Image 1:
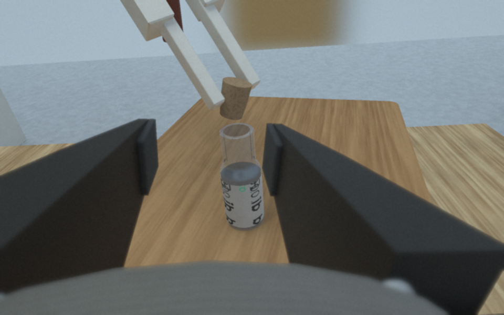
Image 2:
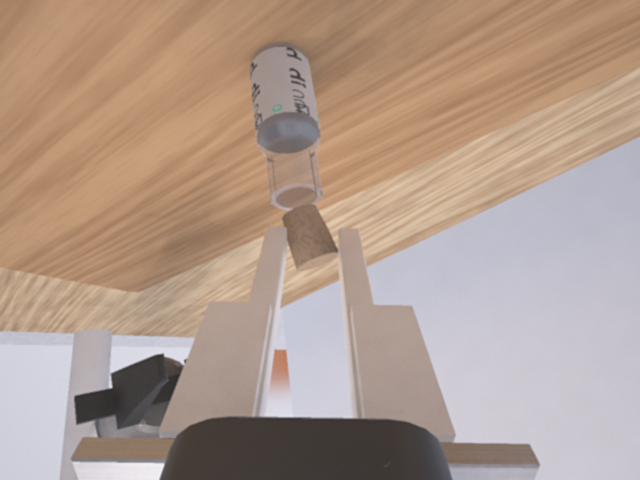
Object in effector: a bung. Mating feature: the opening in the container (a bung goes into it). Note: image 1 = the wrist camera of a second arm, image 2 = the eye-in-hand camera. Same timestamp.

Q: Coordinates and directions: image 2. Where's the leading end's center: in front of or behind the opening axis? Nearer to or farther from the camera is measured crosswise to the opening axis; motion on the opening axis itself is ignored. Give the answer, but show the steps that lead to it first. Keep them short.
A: Image 2: leading end at (299,212), opening at (296,198)
Image 1: leading end at (231,114), opening at (236,130)
Let g be the gap along the axis, d the offset away from image 2's camera, and s the offset to the right in image 2
s ≈ 0.3 mm
In image 2 it looks 7.2 mm out along the axis: 0.86 g + 0.5 d = 7.2
In image 1 it looks 12.3 mm out along the axis: 0.89 g - 0.36 d + 0.27 s = 12.3
Solving: g = 11.5 mm, d = -5.4 mm
Answer: in front

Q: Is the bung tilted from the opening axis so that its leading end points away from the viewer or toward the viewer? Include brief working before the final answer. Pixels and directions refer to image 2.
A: If it were straight, the bung would be seen about 62° from end-on
It's seen about 72° from end-on
Its tail end leans 72 - 62 = 10° away from the viewer, so its leading end points toward the viewer
Answer: toward

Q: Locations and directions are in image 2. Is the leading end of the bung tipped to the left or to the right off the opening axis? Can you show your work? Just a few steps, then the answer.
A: Leading end at (299,212)
20 mm back along its center line: (313,249)
If it were straight, that would be at (304,249)
The difference has a component of 9.5 px to the right
At about 2.09 px/mm, that's 9.5 / 2.09 = 4.5 mm
Its tail end leans asin(4.5 / 20) = 13° that way, so its leading end points to the left
Answer: left

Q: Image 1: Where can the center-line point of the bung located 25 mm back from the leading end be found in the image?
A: (237,84)

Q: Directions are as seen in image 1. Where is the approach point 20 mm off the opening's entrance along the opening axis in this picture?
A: (234,106)

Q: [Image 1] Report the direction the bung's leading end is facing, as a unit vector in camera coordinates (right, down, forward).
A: [-0.21, 0.85, 0.49]

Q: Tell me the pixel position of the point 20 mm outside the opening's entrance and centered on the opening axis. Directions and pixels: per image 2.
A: (301,232)

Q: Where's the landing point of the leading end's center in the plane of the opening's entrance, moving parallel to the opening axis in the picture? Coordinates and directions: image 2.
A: (296,192)

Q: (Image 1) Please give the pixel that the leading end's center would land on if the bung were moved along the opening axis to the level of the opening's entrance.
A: (232,128)

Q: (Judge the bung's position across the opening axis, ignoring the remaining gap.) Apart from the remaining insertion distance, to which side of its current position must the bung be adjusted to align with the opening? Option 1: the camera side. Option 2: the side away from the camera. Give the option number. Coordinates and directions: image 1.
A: 1

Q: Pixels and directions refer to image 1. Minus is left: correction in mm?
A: 2.9 mm

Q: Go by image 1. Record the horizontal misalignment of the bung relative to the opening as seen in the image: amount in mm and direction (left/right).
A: 2.9 mm left
